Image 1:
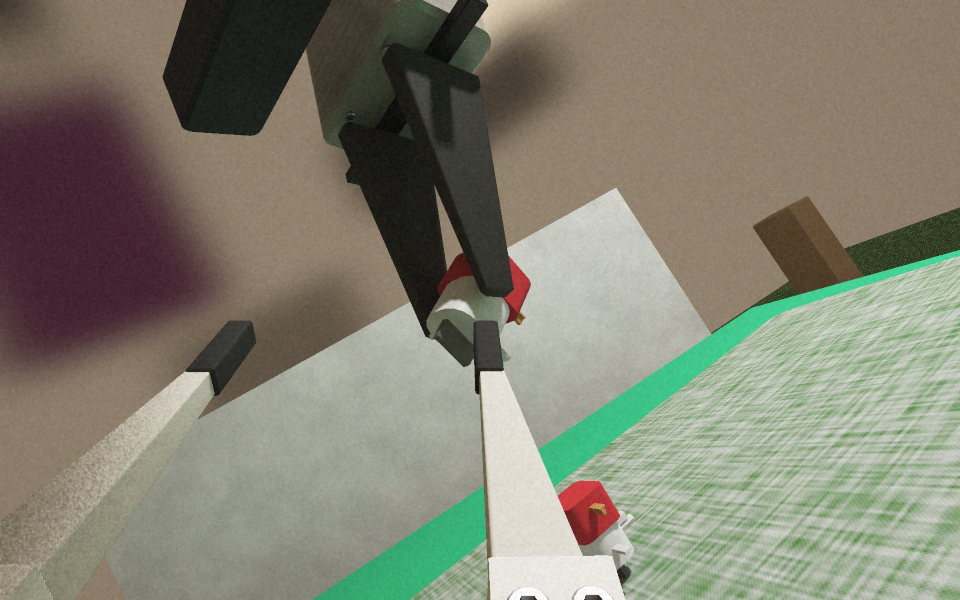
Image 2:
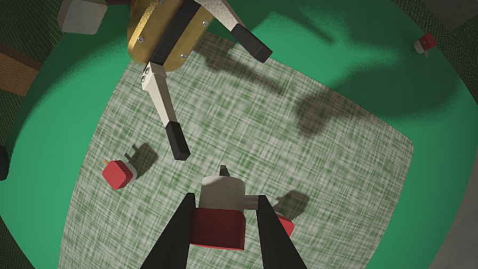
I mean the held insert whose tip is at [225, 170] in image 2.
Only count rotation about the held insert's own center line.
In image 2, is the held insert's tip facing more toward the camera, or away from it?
Away
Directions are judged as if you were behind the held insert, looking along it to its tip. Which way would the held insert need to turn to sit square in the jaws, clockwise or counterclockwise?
Clockwise
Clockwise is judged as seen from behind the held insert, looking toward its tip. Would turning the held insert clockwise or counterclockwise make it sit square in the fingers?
Clockwise
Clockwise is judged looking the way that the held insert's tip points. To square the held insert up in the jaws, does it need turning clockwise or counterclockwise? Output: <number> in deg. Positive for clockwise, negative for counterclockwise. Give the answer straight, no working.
11
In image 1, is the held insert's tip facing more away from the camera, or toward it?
Toward
